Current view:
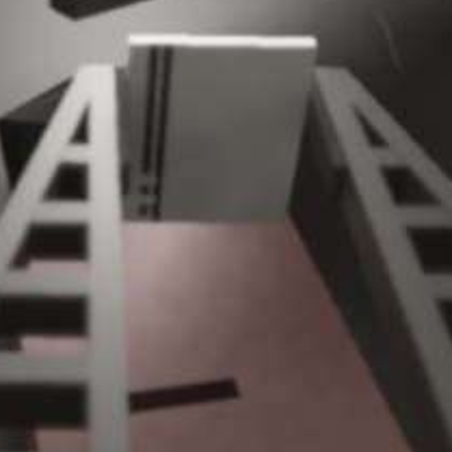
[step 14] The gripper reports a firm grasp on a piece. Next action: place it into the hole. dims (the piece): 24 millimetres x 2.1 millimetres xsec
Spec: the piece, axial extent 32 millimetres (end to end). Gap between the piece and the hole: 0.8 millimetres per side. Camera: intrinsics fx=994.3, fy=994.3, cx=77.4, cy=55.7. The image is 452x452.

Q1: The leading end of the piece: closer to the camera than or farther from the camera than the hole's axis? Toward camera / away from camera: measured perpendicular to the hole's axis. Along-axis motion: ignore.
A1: farther

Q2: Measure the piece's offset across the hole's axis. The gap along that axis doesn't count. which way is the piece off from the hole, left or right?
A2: right

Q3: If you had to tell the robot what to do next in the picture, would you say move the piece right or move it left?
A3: I'd say move it left.

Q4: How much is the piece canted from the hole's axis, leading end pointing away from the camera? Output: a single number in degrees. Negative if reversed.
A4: 3

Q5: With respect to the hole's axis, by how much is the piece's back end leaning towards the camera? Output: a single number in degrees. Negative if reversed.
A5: 3

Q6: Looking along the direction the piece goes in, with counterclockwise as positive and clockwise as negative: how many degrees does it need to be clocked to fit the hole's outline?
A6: 11°

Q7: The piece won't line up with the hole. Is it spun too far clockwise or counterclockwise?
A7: It's spun 11° too far clockwise.

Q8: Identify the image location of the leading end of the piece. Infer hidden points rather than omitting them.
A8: [201, 219]

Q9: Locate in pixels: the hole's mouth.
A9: [154, 399]

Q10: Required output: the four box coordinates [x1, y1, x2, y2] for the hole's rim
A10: [66, 377, 241, 422]

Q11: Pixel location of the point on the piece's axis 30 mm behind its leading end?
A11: [220, 53]

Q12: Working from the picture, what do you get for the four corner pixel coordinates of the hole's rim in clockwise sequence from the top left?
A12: [66, 400], [234, 377], [241, 398], [71, 422]

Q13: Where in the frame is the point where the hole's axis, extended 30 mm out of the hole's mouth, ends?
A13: [166, 250]

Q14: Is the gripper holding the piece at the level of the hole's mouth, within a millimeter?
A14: no

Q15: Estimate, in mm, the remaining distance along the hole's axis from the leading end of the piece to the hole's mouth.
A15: 23.0 mm

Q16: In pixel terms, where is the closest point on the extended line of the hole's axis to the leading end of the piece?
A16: [163, 288]

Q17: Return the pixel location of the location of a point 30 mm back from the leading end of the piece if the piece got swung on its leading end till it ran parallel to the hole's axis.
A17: [219, 46]

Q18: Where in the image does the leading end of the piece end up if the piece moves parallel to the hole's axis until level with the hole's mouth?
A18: [190, 327]
